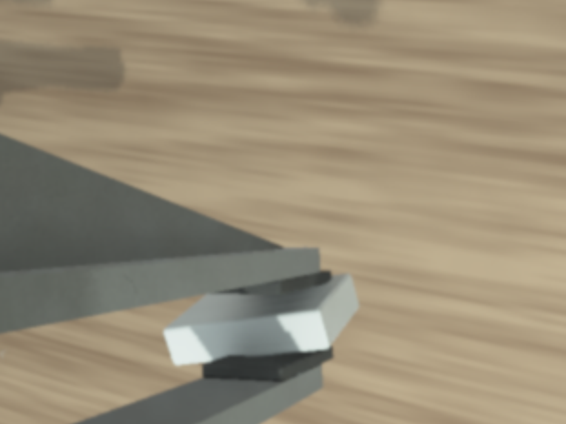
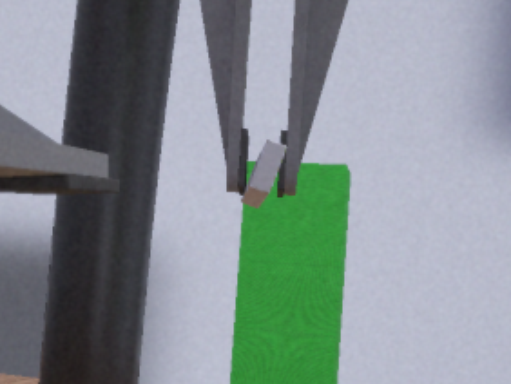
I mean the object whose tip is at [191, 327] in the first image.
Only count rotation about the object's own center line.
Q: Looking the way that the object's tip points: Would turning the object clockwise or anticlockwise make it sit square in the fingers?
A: Clockwise
